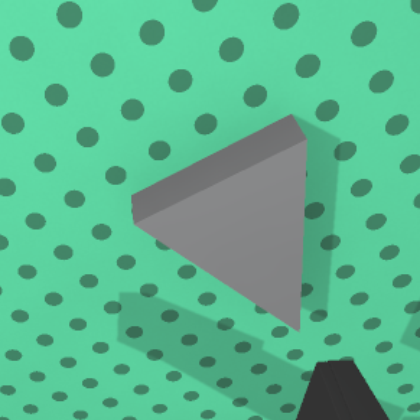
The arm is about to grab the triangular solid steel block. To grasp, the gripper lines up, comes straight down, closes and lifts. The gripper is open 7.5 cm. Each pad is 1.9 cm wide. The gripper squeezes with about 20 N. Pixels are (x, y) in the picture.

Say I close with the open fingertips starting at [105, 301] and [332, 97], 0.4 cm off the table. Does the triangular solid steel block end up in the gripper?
Yes
